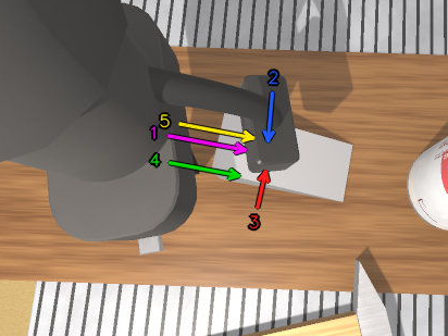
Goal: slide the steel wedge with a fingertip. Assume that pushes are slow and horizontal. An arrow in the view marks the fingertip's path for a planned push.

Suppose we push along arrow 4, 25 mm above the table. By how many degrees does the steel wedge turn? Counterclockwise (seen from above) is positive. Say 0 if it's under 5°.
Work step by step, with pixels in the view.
The push goes from (170, 162) to (238, 175).
In the view, it goes mostly right.
The center of mass is at (268, 155).
The push's line passes below the center of mass.
Pushing right, below the center of mass, turns it counterclockwise.
Answer: 20
